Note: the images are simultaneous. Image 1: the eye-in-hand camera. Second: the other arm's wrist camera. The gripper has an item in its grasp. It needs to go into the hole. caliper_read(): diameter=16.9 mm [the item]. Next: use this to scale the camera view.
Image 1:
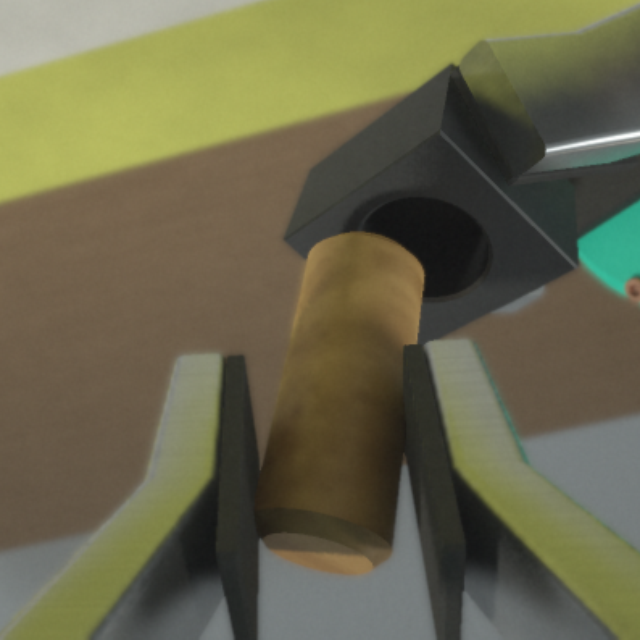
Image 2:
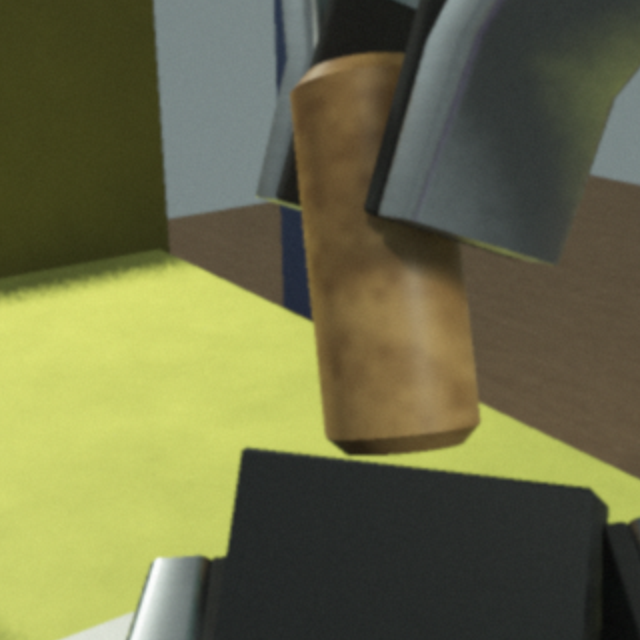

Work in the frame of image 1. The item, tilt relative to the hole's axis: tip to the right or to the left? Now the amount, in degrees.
left, 3°

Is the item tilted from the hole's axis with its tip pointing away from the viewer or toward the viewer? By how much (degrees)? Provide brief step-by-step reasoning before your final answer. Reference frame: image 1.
Tip at [366, 258]
30 mm back along its center line: [333, 457]
If it were straight, that would be at [326, 419]
The difference has a component of 42.2 px away from the viewer
At about 5.29 px/mm, that's 42.2 / 5.29 = 8.0 mm
Its tail end leans asin(8.0 / 30) = 15° that way, so its tip points toward the viewer
Answer: toward, 15°

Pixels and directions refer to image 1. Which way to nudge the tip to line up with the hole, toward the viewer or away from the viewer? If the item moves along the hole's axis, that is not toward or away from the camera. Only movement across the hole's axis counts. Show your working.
Image 1: tip at [366, 258], hole at [422, 251]
Image 2: tip at [404, 448], hole at [443, 477]
Let g be the gap along the axis, d the offset away from image 1's camera, and s the offset to the right in image 1
s ≈ -7.5 mm
In image 1 it looks 2.5 mm out along the axis: 0.63 g + 0.77 d + 0.04 s = 2.5
In image 2 it looks 2.6 mm out along the axis: 1.0 g + 0.02 d + 0.04 s = 2.6
Solving: g = 2.9 mm, d = 1.3 mm
Answer: toward

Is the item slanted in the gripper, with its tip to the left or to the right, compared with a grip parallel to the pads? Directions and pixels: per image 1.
right
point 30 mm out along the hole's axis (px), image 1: [394, 410]
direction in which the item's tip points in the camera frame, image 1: [0.24, -0.74, 0.62]
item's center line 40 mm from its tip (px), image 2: [365, 84]
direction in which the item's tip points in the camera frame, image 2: [0.10, 0.99, -0.07]
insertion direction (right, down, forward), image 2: [-0.13, 0.97, -0.21]
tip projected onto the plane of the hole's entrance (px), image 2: [401, 475]
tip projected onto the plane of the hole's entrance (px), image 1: [369, 246]

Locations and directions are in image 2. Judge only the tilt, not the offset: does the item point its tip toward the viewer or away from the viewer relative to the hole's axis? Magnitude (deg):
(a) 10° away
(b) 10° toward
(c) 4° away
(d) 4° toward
a

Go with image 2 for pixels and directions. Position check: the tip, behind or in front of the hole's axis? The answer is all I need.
behind
